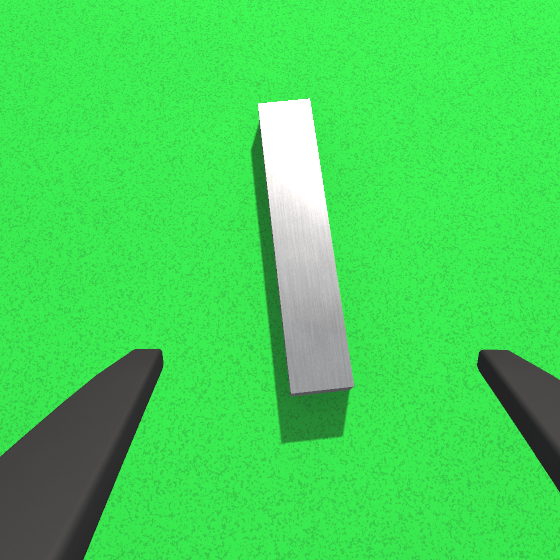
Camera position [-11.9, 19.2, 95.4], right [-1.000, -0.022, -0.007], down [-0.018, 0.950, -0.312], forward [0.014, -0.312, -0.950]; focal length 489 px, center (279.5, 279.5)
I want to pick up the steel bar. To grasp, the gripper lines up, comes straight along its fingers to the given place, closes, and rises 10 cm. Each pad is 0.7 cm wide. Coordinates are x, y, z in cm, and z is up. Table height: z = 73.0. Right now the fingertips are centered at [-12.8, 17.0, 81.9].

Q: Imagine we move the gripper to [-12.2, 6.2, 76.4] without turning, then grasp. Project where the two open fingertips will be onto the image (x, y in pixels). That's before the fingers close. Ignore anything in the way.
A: [200, 137] and [392, 137]

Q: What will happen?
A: The fingers miss it, and close on air.

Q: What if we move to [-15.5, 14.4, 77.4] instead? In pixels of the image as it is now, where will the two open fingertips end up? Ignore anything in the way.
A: [268, 310] and [498, 310]

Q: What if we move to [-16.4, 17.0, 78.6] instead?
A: [288, 375] and [546, 376]
